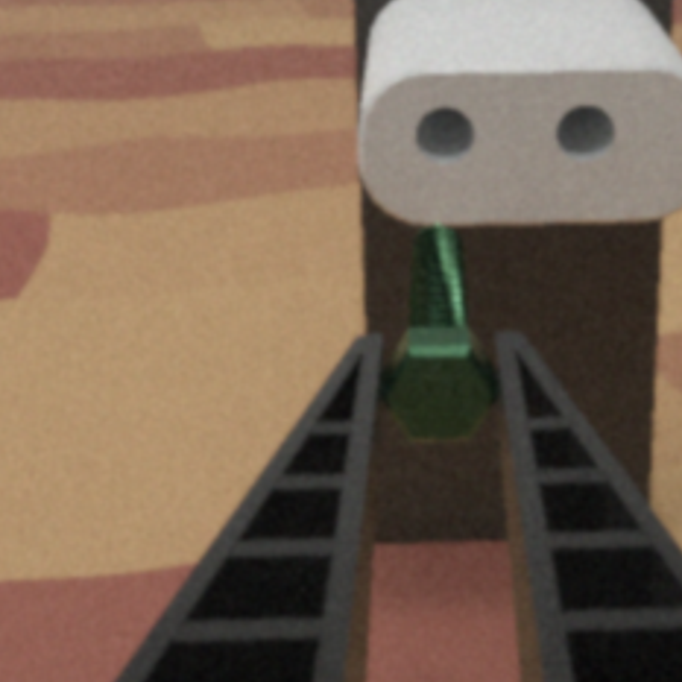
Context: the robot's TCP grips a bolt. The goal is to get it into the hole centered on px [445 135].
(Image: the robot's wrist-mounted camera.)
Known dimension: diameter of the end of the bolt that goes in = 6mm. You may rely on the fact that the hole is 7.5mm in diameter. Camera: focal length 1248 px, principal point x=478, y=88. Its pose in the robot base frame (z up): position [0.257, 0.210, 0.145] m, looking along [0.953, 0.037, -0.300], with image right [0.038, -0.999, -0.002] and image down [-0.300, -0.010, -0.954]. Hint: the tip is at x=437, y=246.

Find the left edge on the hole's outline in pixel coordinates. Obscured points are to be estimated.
x=415, y=137
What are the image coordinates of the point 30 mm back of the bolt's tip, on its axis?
x=439, y=374
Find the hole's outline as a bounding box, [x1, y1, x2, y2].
[415, 107, 474, 163]
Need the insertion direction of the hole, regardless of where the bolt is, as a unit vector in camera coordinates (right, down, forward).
[-0.05, -0.30, 0.95]
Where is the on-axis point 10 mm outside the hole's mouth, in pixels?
x=446, y=164
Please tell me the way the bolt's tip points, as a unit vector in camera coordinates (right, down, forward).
[-0.04, -0.27, 0.96]
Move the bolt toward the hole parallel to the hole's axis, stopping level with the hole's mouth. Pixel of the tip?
x=435, y=194
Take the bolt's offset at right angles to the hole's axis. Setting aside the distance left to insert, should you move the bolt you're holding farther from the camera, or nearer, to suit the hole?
Nearer
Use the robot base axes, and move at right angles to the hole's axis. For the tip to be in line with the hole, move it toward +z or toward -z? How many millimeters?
+z, 7.8 mm
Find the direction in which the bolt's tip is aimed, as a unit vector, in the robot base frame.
[1.00, 0.07, -0.03]
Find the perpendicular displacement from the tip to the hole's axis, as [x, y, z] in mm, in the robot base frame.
[0.1, -1.2, 7.8]
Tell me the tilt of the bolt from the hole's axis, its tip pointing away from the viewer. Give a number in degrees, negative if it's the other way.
+2
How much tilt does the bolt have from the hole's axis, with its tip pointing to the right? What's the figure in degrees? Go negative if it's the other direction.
+1
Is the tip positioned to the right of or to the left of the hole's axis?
Left
